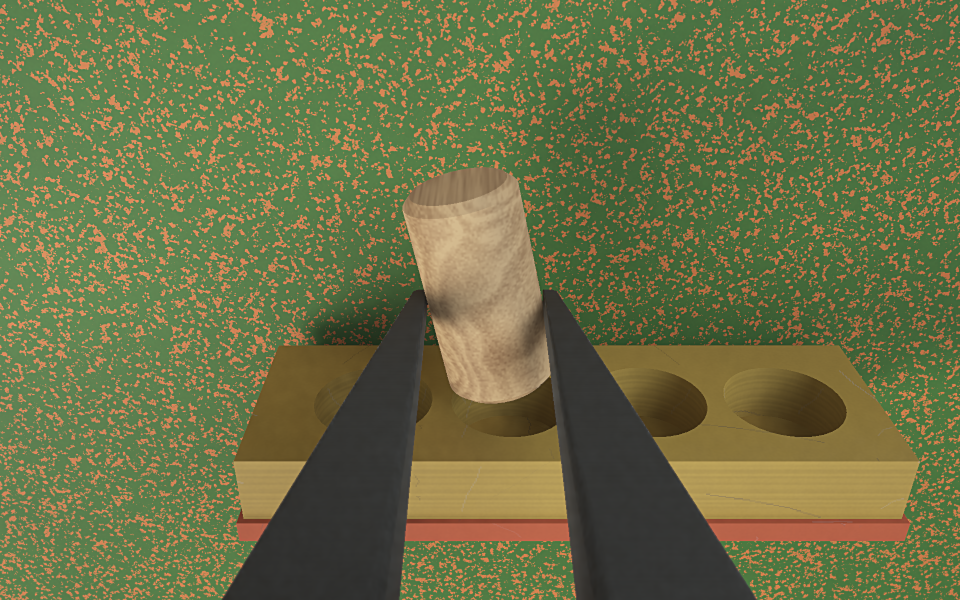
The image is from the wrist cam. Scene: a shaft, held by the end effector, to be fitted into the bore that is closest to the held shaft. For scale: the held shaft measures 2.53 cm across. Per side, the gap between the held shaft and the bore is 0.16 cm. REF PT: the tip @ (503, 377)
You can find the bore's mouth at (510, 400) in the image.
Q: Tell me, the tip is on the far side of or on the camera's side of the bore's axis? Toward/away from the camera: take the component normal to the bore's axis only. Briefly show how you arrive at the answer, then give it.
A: Tip at (503, 377), bore at (510, 400)
Gap along the axis ≈ 7.4 mm
Pushed straight in, it lands at (502, 403)
Its miss has a component of 2.8 px towards the camera
Scale that way ≈ 2.43 px/mm
Offset = 2.8 / 2.43 = 1.2 mm
So: Camera's side

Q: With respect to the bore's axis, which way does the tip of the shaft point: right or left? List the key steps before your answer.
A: Tip at (503, 377)
30 mm back along its center line: (476, 264)
If it were straight, that would be at (505, 263)
The difference has a component of 28.6 px left
At about 4.53 px/mm, that's 28.6 / 4.53 = 6.3 mm
Its back end leans asin(6.3 / 30) = 12° that way, so its tip points right
So: Right

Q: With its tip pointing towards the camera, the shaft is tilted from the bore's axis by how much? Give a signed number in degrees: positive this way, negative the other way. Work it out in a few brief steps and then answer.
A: If it were straight, the shaft would be seen about 56° from end-on
It's seen about 58° from end-on
Its back end leans 58 - 56 = 2° away from the camera, so its tip points towards the camera
So: 2
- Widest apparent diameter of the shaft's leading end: 89 px
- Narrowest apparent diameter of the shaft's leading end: 47 px
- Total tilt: 12°
